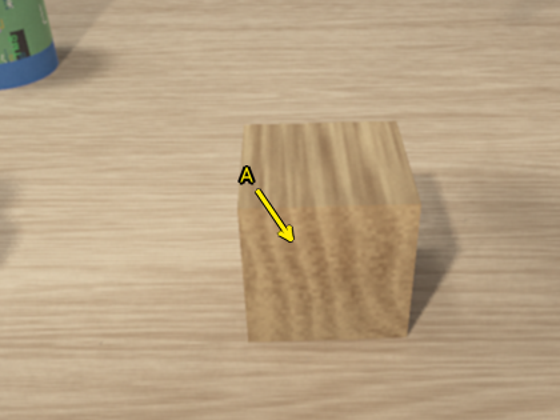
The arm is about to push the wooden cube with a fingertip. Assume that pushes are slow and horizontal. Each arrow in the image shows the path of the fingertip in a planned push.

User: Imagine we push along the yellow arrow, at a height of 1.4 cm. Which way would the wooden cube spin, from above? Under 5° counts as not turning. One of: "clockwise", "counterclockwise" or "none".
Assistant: counterclockwise
